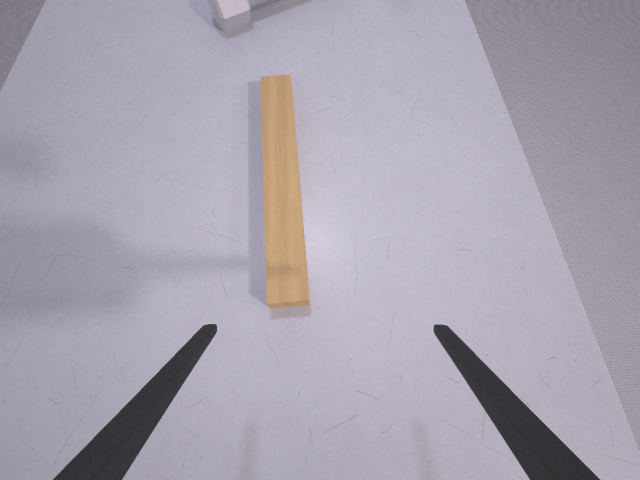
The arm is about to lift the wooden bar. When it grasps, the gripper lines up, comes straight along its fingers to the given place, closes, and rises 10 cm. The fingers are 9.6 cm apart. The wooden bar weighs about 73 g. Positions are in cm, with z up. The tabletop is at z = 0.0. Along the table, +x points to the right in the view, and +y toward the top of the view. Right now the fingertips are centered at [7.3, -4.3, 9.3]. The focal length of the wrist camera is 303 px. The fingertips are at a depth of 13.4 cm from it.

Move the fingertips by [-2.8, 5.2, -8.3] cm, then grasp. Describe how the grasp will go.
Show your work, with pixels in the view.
Open fingertips: [224, 271] and [349, 271]
Their height above the table: 0.9 cm
Way in: clear.
The fingers overlap it by 1.2 cm from their tips.
Width at the pads: 3.0 cm
Once gripped, the pads press on it about 5° from head-on.
Weight: about 73 g
Center of mass: [281, 175]
The pads can hold that.
Answer: It's held firmly, and lifts cleanly.

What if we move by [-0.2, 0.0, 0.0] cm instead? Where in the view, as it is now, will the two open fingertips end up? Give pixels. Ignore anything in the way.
[213, 328] and [429, 328]

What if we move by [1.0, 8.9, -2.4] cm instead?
[263, 186] and [415, 186]

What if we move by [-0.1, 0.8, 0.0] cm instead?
[216, 309] and [427, 309]

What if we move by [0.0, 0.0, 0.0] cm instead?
[216, 328] and [433, 328]
